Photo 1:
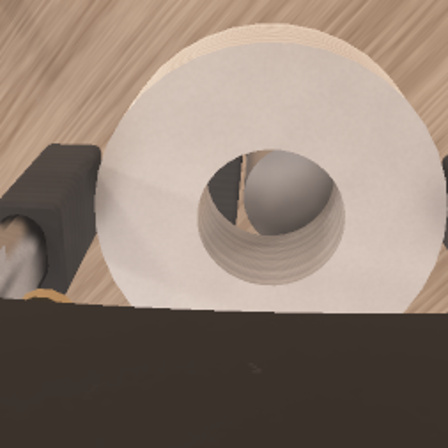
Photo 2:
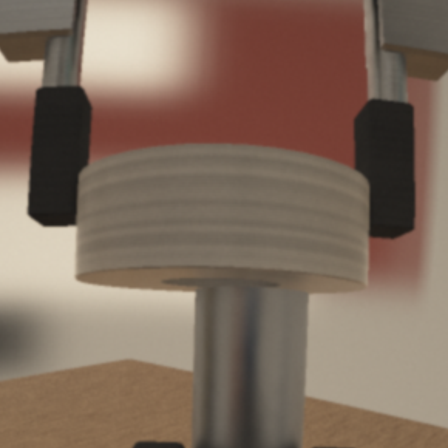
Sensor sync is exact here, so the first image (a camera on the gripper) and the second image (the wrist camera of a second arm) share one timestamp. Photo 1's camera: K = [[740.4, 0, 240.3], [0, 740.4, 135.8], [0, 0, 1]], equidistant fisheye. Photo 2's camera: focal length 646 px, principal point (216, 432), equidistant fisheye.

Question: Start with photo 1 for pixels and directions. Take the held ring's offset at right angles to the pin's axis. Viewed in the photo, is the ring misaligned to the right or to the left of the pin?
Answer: Left
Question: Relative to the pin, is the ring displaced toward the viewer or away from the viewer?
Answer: Toward the viewer
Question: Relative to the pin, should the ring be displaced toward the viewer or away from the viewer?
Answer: Away from the viewer
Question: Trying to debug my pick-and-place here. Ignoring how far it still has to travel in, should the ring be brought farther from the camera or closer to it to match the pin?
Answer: Farther
